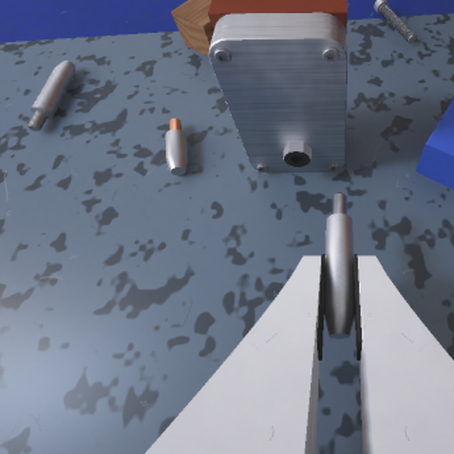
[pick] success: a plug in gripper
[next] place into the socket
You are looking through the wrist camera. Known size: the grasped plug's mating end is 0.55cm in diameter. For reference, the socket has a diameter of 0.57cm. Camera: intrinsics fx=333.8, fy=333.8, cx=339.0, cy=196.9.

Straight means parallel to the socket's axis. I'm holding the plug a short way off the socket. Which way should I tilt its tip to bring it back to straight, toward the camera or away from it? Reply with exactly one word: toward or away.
toward

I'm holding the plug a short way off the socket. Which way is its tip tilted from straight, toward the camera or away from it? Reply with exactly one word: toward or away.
away

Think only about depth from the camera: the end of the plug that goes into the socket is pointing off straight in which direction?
Away from the camera

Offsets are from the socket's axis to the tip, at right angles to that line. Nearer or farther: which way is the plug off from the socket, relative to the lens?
Nearer

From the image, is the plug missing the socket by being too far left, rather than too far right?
No

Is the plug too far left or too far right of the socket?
right

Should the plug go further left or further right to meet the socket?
left
